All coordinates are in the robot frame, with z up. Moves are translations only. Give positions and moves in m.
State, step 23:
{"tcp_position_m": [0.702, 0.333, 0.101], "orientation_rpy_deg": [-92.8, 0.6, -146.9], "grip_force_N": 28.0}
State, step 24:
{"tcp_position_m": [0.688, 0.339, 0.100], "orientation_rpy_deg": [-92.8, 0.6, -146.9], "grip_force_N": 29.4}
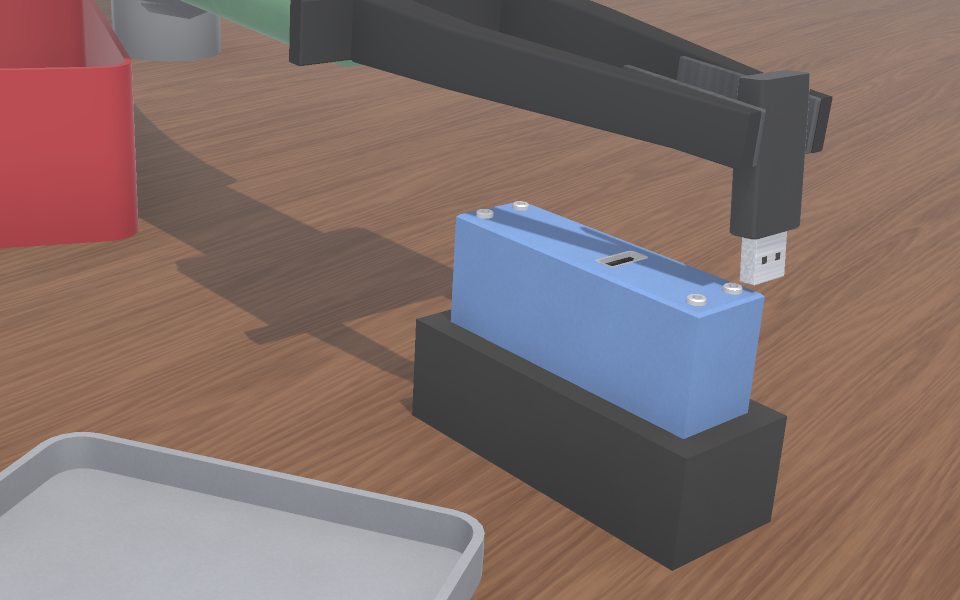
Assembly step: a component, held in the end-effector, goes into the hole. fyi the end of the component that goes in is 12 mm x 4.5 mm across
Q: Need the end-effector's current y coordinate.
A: 0.339 m
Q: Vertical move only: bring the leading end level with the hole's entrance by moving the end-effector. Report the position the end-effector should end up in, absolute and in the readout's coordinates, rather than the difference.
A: [0.688, 0.339, 0.098]
